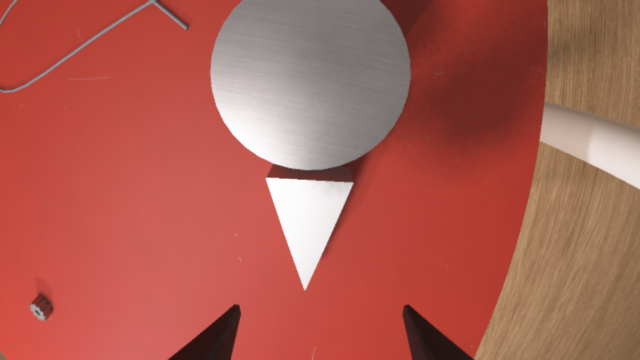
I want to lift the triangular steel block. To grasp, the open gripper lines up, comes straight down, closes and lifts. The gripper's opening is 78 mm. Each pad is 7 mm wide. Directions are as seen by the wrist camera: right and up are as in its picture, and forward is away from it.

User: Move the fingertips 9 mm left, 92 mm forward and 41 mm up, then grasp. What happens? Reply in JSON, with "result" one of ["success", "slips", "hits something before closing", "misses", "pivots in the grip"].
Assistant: {"result": "success"}
